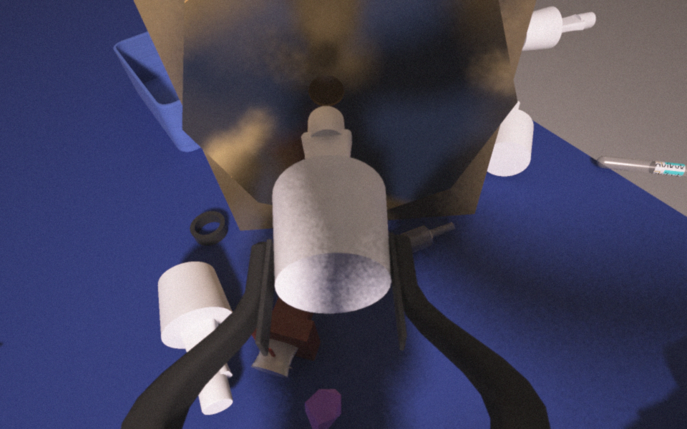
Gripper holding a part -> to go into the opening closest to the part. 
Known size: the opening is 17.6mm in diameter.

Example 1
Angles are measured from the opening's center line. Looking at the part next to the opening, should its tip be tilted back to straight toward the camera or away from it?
Its tip should be tilted back toward the camera.
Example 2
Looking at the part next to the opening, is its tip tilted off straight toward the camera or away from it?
Its tip is tilted off away from the camera.
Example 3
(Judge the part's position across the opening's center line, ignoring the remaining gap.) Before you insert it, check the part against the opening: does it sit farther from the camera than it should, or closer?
Closer
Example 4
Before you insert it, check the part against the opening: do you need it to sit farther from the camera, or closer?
Farther
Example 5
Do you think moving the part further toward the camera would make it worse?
Yes
